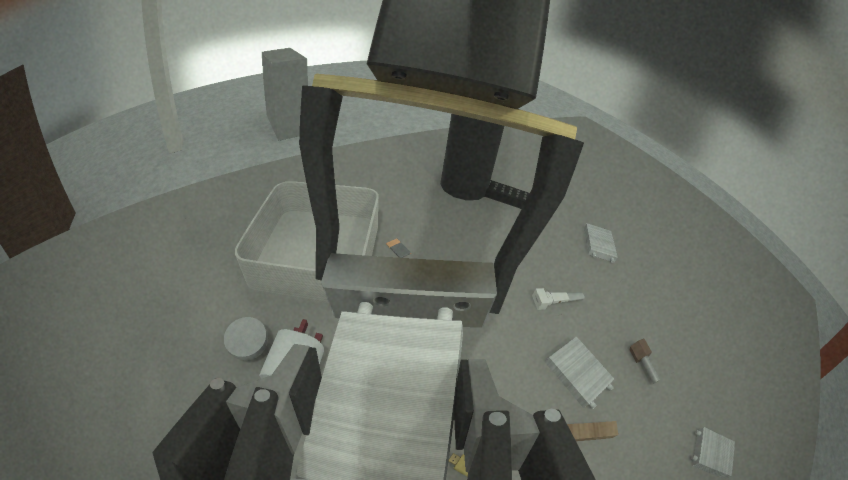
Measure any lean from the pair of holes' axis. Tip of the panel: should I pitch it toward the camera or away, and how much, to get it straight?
Away, 2°
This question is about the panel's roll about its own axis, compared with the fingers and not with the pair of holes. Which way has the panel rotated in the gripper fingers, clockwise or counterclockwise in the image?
Counterclockwise
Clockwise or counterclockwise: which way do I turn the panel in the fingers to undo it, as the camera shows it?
clockwise
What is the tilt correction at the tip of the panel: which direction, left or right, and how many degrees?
Left, 6°
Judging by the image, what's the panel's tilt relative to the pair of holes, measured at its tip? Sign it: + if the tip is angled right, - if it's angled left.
6°
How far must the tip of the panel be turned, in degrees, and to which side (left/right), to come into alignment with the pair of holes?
6 degrees, left
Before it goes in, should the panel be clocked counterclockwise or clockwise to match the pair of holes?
clockwise
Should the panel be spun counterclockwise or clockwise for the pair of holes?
Clockwise
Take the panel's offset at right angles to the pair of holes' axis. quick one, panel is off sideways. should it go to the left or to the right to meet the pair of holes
to the right
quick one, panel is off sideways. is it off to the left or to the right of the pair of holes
to the left
